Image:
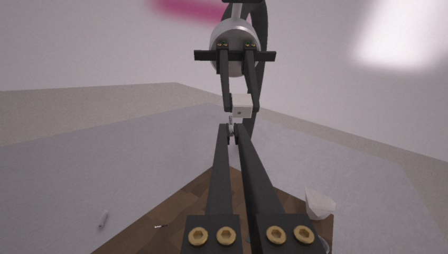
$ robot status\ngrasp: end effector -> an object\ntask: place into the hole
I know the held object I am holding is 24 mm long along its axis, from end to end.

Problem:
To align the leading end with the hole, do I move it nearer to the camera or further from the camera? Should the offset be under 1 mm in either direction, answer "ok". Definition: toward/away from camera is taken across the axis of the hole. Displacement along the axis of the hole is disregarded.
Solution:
Further
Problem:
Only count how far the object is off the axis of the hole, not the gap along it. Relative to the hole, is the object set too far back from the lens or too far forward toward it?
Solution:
Too far forward toward the lens, 4.5 mm.
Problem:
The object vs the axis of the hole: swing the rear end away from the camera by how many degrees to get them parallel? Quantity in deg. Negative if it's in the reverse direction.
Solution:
1
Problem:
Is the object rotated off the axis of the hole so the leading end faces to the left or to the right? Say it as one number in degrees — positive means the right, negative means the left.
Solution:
0
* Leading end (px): [230, 116]
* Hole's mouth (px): [239, 113]
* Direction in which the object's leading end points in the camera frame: [-0.01, -0.69, 0.73]
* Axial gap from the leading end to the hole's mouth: 8.5 mm
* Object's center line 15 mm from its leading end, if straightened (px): [231, 127]
